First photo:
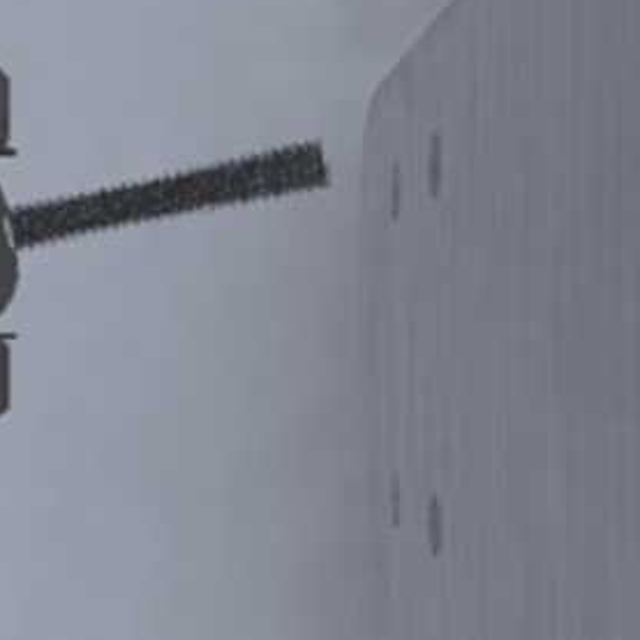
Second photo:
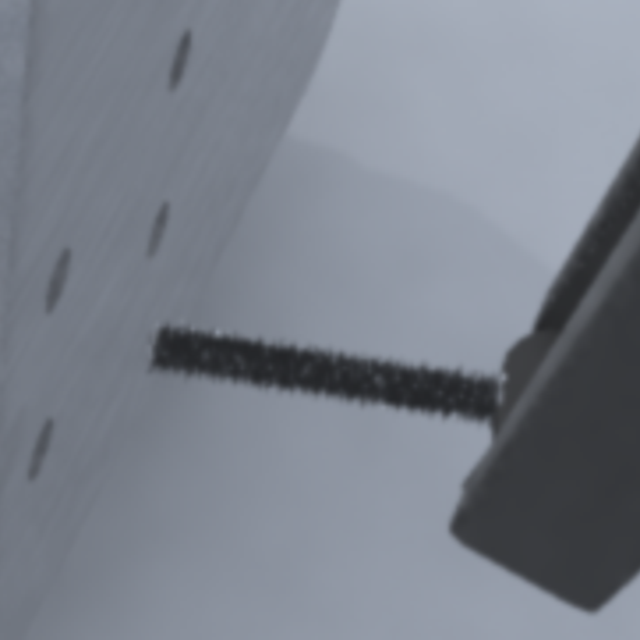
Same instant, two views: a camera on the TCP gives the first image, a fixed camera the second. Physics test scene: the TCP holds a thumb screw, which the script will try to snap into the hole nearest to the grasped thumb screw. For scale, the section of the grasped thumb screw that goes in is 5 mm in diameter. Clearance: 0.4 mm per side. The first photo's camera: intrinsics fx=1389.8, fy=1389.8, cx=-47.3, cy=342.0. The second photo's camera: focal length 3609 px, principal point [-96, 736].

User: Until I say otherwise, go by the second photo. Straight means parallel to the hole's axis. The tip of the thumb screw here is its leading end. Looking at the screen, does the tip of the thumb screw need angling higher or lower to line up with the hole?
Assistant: Higher
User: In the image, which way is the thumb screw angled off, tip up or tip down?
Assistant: Tip down
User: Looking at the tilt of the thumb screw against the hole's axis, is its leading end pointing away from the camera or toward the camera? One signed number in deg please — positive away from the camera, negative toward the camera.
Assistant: -8.1
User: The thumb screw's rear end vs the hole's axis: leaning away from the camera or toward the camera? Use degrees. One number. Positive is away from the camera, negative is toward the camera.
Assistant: 8.1
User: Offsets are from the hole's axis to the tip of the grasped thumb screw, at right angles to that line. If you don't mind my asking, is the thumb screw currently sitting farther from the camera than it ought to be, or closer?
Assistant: farther
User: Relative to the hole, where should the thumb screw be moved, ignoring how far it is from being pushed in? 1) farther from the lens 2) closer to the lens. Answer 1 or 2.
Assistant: 2
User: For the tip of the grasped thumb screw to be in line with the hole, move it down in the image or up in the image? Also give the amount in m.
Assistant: Up, 0.0028 m
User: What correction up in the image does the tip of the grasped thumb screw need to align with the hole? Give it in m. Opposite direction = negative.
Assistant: 0.0028
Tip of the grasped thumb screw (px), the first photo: [326, 162]
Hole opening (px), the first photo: [434, 165]
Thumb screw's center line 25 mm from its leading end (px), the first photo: [53, 220]
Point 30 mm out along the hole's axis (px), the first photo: [88, 172]
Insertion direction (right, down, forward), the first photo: [0.99, 0.00, -0.14]
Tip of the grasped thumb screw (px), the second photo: [150, 345]
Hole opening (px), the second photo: [57, 281]
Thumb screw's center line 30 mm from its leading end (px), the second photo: [508, 403]
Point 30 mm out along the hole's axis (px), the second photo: [401, 386]
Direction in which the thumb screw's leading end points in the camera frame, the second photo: [-0.98, -0.17, 0.09]
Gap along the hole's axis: 0.0088 m
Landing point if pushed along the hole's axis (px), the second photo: [51, 315]
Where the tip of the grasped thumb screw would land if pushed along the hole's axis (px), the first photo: [427, 160]
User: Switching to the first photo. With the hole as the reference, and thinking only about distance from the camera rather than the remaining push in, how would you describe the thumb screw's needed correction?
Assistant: Closer to the camera
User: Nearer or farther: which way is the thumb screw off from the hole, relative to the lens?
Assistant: Farther
